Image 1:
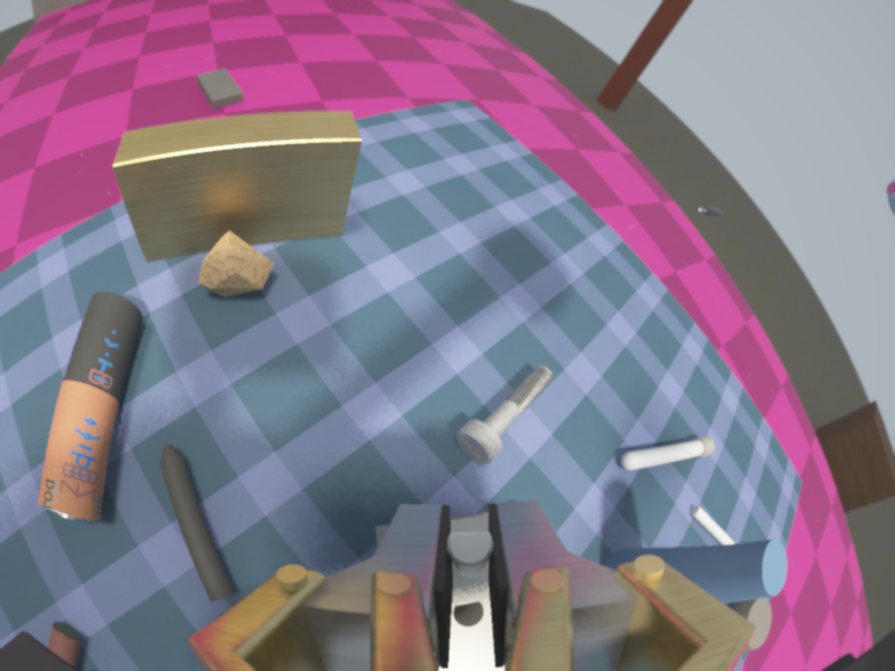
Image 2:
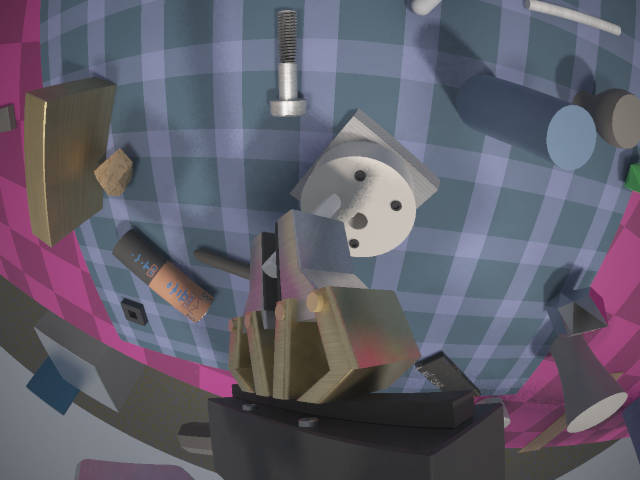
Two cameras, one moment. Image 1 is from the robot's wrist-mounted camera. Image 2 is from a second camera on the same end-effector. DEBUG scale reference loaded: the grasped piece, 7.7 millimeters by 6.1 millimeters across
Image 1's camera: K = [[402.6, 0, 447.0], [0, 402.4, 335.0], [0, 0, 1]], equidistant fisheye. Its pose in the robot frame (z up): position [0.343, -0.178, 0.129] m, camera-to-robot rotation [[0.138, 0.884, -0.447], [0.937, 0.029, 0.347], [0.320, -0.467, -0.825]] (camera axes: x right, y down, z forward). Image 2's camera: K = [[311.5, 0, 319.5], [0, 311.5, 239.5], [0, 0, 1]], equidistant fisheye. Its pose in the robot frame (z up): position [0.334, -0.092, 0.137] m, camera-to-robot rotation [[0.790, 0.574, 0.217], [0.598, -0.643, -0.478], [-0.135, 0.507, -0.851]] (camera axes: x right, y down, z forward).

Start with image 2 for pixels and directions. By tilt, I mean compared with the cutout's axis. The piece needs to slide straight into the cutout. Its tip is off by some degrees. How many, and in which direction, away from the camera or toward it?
7 degrees, toward the camera.
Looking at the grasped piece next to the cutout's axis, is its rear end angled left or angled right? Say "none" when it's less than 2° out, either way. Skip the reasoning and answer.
Left
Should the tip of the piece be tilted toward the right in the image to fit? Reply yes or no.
no
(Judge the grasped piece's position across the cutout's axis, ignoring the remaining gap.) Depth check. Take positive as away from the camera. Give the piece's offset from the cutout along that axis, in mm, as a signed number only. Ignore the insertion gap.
-7.8
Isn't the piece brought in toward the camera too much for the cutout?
Yes
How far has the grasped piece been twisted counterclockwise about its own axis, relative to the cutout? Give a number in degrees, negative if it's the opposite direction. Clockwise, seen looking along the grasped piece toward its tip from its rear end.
-9
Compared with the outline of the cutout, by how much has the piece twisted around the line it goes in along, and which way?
Clockwise, 9°.
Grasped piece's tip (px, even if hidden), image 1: (470, 564)
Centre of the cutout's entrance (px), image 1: (468, 612)
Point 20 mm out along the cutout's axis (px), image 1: (490, 626)
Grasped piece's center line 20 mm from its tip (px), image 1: (470, 557)
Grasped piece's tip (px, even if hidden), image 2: (332, 200)
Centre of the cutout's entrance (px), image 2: (357, 221)
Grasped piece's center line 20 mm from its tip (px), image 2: (307, 227)
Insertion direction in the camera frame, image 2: [0.21, -0.58, 0.78]
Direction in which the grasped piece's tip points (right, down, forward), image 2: [0.48, -0.58, 0.66]
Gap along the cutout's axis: 2.0 mm
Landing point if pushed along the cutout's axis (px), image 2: (333, 197)
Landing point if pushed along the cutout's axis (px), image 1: (468, 563)
